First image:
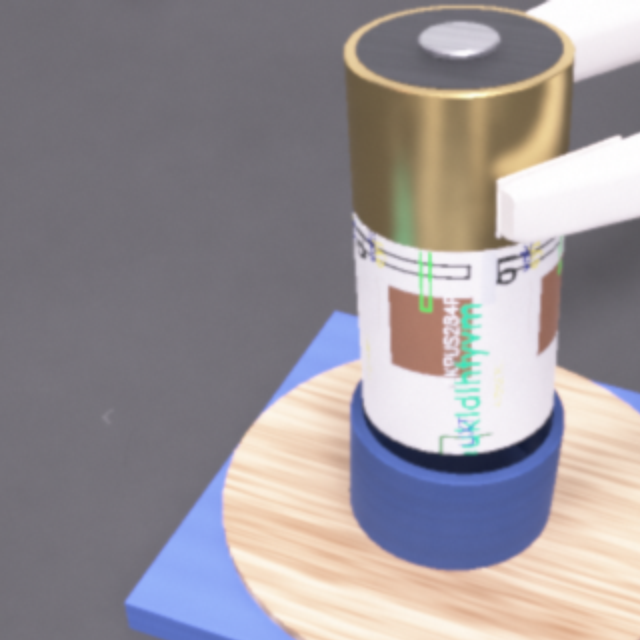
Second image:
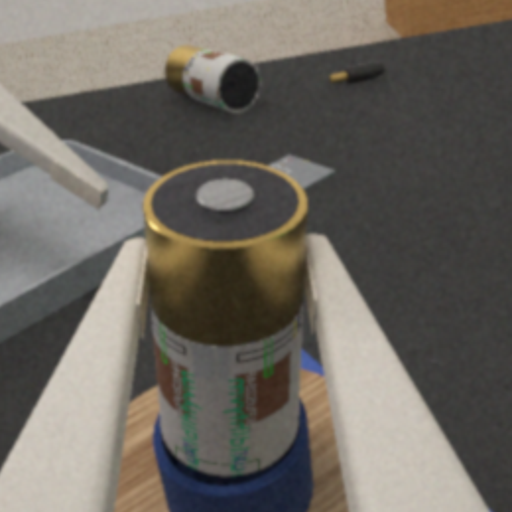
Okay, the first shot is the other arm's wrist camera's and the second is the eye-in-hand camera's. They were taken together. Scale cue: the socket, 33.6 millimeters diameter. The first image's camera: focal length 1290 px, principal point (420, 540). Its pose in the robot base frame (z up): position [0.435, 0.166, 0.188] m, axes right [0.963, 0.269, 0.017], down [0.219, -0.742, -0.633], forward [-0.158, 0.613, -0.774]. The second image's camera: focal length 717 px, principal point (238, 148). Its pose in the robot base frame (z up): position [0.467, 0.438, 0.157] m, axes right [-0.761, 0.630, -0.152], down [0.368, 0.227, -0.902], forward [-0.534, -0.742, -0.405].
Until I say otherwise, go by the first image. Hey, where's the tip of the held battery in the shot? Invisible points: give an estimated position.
(458, 396)
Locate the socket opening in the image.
(458, 408)
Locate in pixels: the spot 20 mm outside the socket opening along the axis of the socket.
(466, 315)
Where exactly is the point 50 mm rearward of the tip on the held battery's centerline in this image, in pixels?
(459, 120)
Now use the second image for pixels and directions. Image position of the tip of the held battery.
(229, 416)
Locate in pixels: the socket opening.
(229, 424)
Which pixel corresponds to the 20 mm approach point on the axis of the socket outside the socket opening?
(219, 362)
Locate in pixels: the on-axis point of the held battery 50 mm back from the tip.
(226, 244)
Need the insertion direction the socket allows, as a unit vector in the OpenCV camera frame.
[0.11, 0.88, 0.46]
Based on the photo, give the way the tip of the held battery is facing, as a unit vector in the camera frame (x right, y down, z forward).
[0.01, 0.89, 0.46]
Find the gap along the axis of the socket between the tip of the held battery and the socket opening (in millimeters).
2.6 mm
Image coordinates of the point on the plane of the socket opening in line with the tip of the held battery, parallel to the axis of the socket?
(230, 424)
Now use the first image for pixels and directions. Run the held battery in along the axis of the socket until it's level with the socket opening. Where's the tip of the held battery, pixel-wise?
(457, 407)
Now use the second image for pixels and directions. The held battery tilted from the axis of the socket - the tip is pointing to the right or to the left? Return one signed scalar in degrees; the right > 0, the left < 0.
-6
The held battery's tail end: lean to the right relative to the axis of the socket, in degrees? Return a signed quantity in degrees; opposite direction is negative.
6
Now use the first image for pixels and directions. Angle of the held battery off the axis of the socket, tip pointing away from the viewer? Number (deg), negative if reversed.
-4
